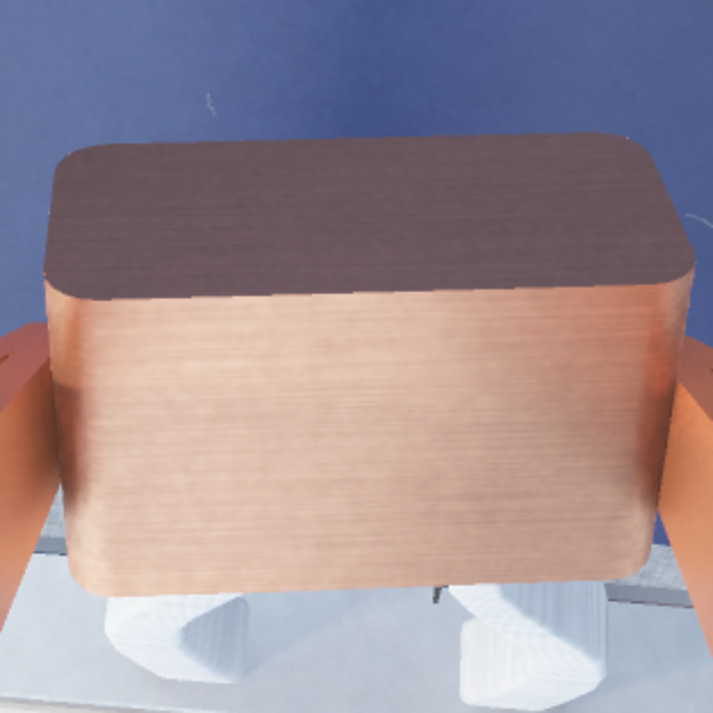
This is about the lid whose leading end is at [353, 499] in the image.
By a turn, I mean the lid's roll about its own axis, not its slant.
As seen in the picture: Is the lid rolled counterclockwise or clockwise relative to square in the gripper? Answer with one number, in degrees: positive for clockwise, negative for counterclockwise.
-6
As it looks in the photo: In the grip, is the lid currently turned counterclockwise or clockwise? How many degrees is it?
6° counterclockwise
